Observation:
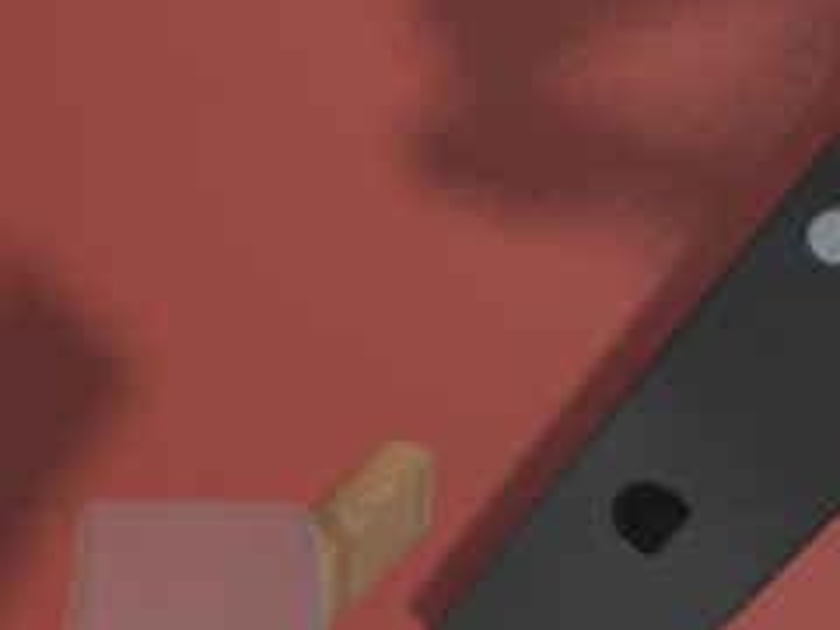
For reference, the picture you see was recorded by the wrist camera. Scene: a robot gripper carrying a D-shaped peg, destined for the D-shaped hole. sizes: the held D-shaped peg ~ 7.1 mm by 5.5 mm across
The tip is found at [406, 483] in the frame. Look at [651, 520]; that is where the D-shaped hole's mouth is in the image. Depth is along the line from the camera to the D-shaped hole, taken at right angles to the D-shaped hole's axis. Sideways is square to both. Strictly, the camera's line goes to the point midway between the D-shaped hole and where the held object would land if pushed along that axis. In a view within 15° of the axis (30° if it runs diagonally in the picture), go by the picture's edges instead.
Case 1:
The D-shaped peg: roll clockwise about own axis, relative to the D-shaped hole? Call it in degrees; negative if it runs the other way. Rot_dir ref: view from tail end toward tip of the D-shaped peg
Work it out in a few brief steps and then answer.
Across its tip, its midline runs from [373, 473] to [440, 494]
Matched to the D-shaped hole, that would run from [378, 459] to [435, 508]
So it's rolled about 28° counterclockwise
Final answer: -28
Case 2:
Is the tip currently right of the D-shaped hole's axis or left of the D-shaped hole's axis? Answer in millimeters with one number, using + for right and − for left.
-16.6
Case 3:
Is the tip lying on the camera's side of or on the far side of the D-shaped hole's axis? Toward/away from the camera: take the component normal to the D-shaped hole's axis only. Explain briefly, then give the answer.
Tip at [406, 483], D-shaped hole at [651, 520]
Gap along the axis ≈ 28.2 mm
Pushed straight in, it lands at [554, 333]
Its miss has a component of 82.9 px towards the camera
Scale that way ≈ 9.95 px/mm
Offset = 82.9 / 9.95 = 8.3 mm
Final answer: camera's side
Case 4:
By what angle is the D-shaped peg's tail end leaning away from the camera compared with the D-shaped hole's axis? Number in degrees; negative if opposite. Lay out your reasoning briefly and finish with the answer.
Tip at [406, 483]
10 mm back along its center line: [338, 548]
If it were straight, that would be at [343, 548]
The difference has a component of 3.6 px away from the camera
At about 10.78 px/mm, that's 3.6 / 10.78 = 0.3 mm
Its tail end leans asin(0.3 / 10) = 2° that way, so its tip points towards the camera
Final answer: +2
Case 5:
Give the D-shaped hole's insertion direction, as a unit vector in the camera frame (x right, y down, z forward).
[0.51, -0.49, 0.71]
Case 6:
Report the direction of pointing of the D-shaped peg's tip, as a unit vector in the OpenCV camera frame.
[0.54, -0.50, 0.68]
